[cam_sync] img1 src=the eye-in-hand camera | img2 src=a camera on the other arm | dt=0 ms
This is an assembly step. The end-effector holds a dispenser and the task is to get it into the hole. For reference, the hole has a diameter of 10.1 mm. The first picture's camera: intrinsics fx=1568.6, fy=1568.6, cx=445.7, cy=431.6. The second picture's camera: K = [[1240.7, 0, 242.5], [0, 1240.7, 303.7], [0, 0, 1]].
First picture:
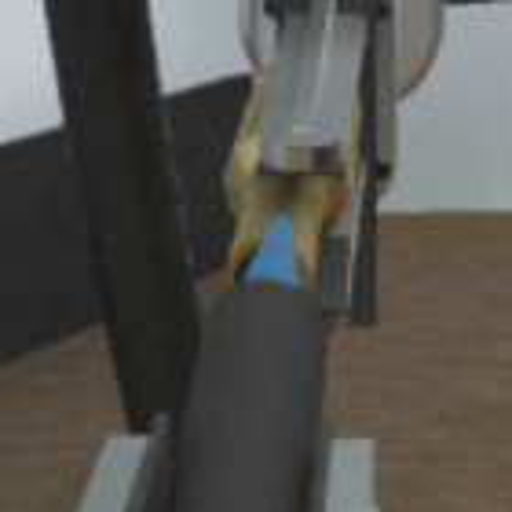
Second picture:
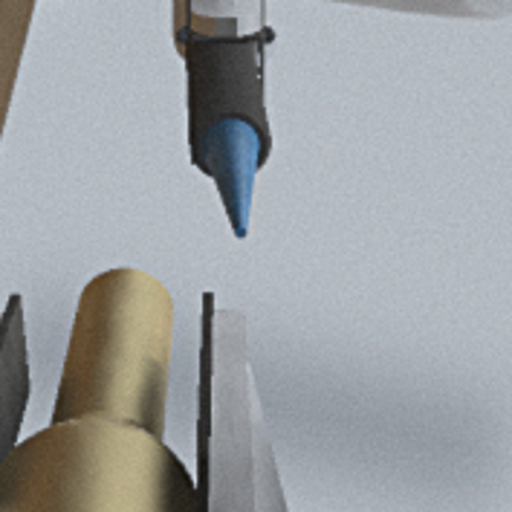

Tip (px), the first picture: [280, 219]
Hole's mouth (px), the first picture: [268, 280]
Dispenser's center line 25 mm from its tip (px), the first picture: [270, 297]
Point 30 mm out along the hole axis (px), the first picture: [249, 365]
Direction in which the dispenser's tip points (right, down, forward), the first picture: [-0.04, -0.50, 0.87]
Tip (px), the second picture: [240, 232]
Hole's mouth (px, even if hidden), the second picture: [125, 311]
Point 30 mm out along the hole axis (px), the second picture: [139, 220]
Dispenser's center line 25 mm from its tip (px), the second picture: [232, 166]
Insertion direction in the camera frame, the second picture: [0.01, 0.47, -0.89]
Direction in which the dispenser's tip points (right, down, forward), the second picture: [0.05, 0.48, -0.87]
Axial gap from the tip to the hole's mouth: 17.2 mm
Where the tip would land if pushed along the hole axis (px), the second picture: [241, 286]
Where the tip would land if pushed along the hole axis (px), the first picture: [289, 179]

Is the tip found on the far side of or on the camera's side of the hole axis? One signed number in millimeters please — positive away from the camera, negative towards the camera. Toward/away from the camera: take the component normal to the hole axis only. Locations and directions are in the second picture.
-4.9

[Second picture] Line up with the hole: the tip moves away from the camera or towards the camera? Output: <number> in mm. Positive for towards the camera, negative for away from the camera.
-4.9

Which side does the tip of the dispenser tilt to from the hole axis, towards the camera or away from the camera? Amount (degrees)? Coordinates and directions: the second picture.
Away, 1°

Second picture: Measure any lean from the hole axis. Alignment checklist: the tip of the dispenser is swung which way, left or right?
right

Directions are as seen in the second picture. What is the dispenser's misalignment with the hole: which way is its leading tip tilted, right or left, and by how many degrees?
Right, 3 degrees
